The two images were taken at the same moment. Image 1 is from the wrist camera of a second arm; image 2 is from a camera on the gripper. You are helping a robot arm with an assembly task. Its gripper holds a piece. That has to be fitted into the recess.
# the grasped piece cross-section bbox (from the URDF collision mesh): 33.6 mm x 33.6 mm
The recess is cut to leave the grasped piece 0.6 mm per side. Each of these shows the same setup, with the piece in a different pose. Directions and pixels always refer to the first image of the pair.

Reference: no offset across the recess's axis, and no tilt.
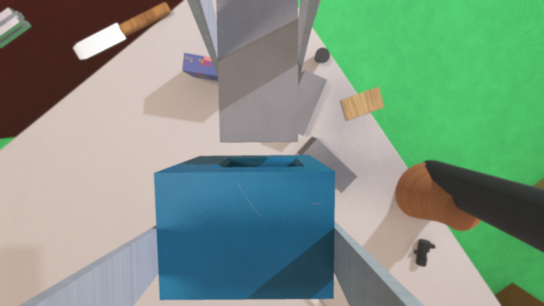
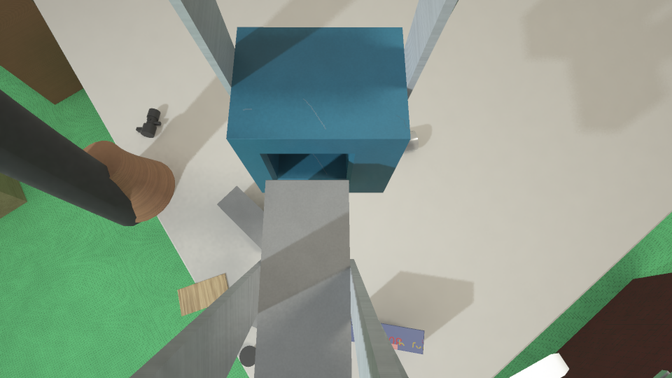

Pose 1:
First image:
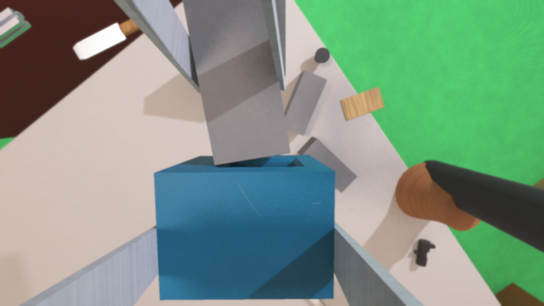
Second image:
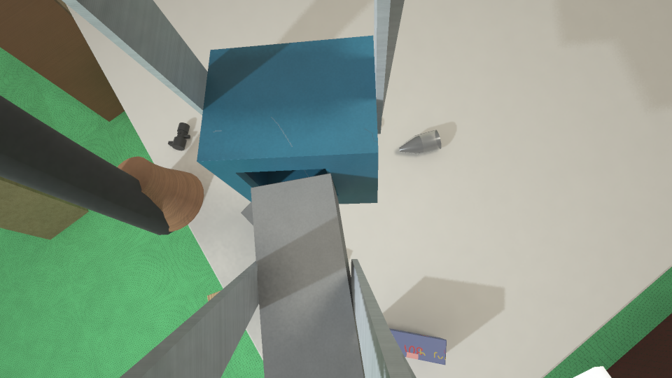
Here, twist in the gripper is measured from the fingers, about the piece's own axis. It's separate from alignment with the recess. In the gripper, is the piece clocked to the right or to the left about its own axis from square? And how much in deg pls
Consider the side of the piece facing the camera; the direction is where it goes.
6.3° right

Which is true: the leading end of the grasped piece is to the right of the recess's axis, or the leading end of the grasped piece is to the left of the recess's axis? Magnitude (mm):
3 mm left

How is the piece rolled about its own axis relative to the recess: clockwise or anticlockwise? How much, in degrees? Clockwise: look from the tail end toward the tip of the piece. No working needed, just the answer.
1.1° clockwise

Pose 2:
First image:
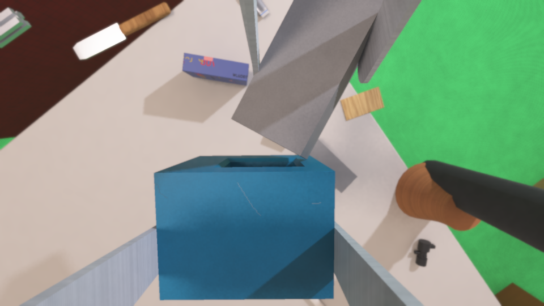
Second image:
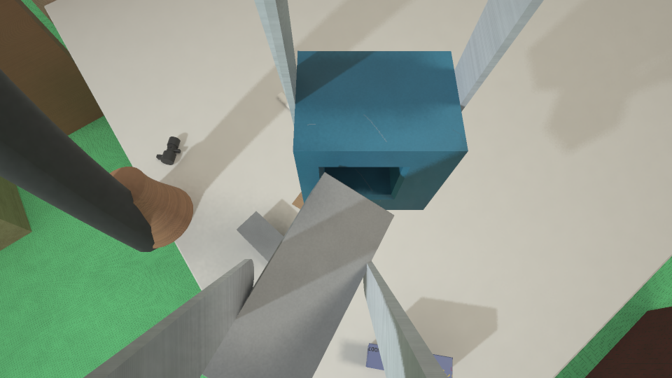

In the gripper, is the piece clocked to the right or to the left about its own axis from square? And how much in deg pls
13.9° left

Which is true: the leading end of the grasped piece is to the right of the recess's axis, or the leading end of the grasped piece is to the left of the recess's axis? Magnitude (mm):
6 mm right

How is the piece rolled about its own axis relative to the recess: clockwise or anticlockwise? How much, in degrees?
14.4° clockwise
